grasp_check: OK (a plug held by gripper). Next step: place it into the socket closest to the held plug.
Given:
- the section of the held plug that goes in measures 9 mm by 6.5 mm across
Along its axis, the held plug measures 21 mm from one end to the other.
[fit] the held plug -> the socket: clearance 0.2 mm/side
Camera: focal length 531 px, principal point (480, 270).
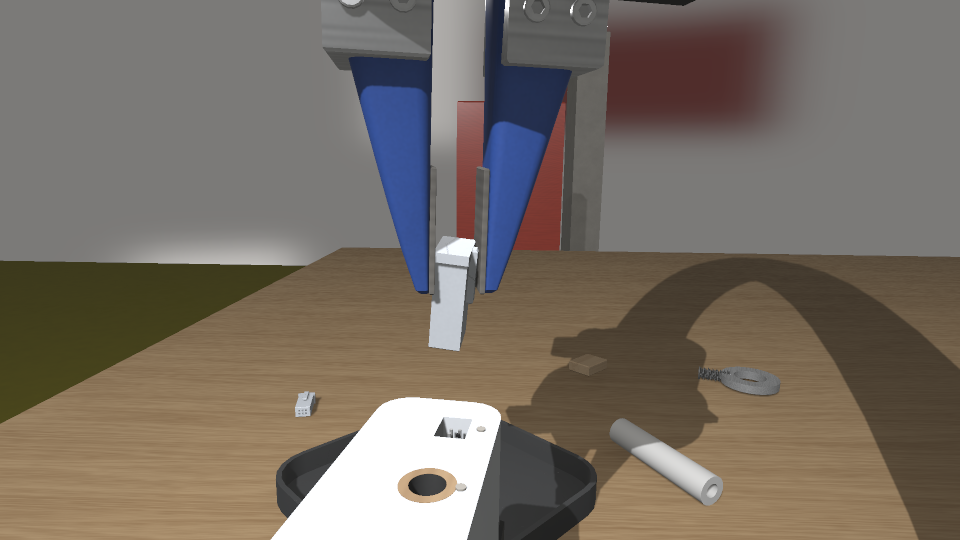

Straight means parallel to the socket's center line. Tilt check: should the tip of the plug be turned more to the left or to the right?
right
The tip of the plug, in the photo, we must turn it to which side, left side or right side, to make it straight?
right
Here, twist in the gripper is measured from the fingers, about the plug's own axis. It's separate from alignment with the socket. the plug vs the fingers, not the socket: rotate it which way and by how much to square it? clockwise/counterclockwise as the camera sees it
counterclockwise, 16°
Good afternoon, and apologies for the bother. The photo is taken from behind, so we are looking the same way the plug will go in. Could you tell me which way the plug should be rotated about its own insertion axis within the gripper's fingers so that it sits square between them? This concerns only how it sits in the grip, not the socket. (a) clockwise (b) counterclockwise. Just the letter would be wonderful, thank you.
b
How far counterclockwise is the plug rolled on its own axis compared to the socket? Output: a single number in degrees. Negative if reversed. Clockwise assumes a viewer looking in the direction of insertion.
3
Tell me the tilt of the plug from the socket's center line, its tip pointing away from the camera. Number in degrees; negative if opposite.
11
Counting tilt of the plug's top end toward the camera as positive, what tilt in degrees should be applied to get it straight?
-11°
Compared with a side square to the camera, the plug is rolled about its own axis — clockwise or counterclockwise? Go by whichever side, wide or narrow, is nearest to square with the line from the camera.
Clockwise
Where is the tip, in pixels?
(447, 339)
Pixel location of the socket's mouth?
(453, 427)
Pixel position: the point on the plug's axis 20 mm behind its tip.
(455, 252)
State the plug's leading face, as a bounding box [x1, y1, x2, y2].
[428, 327, 465, 352]
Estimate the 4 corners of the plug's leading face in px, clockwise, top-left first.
(436, 327), (465, 332), (459, 352), (428, 347)
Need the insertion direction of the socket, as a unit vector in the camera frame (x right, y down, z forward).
[-0.01, 0.98, 0.18]
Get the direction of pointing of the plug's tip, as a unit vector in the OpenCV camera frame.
[-0.10, 0.92, 0.37]
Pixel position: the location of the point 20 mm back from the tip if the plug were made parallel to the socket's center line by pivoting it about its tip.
(447, 247)
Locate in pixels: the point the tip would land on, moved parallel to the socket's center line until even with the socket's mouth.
(447, 430)
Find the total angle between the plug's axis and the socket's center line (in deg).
12°
